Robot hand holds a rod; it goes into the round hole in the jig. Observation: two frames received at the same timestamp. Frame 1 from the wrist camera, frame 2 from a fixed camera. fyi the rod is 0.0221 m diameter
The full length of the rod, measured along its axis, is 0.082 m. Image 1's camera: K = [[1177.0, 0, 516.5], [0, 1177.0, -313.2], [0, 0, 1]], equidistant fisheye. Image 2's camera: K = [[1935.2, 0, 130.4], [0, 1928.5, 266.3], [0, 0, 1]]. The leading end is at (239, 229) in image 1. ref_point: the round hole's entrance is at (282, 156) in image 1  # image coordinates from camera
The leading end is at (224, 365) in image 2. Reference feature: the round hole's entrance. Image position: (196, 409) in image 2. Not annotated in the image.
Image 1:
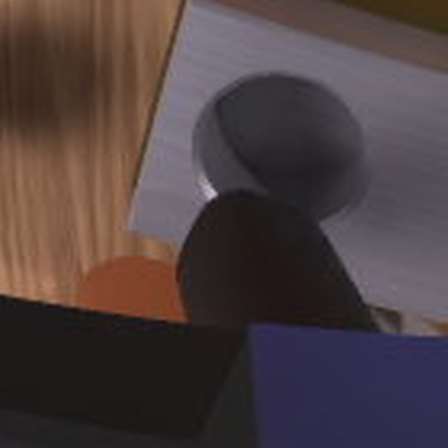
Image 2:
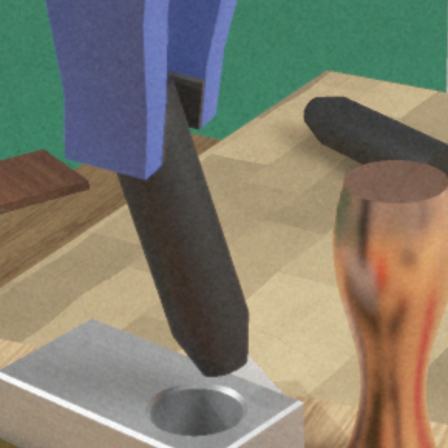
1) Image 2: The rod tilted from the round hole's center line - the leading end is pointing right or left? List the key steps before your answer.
Leading end at (224, 365)
50 mm back along its center line: (169, 201)
If it were straight, that would be at (219, 202)
The difference has a component of 50.2 px left
At about 3.76 px/mm, that's 50.2 / 3.76 = 13.4 mm
Its rear end leans asin(13.4 / 50) = 16° that way, so its leading end points right
=> Right
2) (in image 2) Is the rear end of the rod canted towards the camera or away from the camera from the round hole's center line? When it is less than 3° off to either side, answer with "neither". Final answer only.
Away
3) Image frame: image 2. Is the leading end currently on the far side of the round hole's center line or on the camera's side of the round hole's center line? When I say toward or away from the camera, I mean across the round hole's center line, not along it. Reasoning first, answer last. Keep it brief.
Image 2: leading end at (224, 365), round hole at (196, 409)
Image 1: leading end at (239, 229), round hole at (282, 156)
Let g be the gap along the axis, d the offset away from image 2's camera, and s the offset to the right in image 2
s ≈ 8.3 mm
In image 2 it looks 11.6 mm out along the axis: 0.86 g + 0.52 d = 11.6
In image 1 it looks -3.4 mm across the axis (right is positive): 0.63 d - 0.78 s = -3.4
Solving: g = 10.5 mm, d = 4.9 mm
=> Far side
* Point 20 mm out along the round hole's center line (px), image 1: (268, 211)
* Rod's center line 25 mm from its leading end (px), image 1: (273, 312)
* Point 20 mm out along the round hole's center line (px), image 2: (193, 346)
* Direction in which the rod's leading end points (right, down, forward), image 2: [0.31, 0.90, 0.31]
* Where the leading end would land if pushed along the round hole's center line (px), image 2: (225, 399)
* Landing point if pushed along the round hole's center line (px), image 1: (248, 200)
